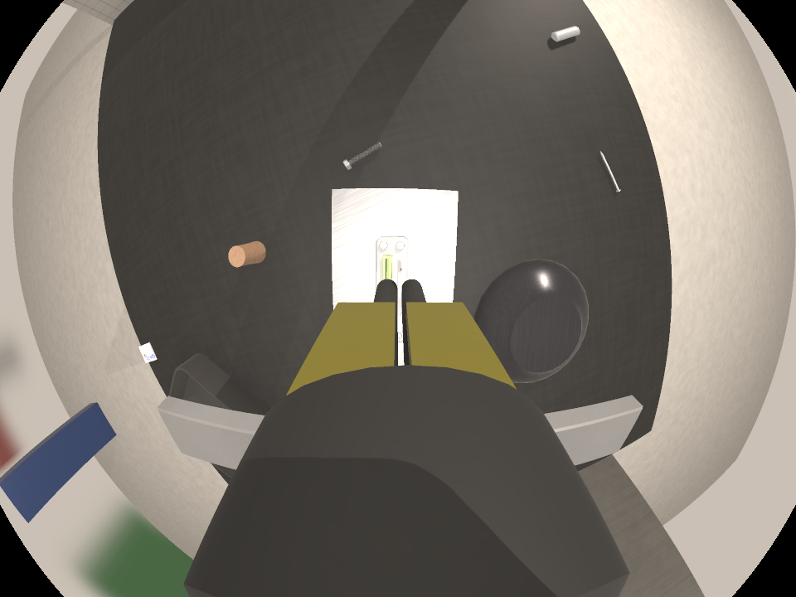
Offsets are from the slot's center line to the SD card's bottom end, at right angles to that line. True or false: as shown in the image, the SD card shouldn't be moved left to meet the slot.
False

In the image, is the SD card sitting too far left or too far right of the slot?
Right

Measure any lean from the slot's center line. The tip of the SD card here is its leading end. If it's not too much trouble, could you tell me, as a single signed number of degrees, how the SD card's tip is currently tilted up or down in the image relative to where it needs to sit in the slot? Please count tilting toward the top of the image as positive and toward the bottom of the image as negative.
+4°

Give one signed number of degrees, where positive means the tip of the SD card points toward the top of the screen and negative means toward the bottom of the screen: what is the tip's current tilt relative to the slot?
4

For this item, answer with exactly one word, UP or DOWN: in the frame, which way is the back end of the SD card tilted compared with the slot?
DOWN

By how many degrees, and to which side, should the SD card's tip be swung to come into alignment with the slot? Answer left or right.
2 degrees, right

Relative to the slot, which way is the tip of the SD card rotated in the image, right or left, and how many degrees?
Left, 2 degrees

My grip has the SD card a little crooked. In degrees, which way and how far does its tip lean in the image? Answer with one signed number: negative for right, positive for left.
2°
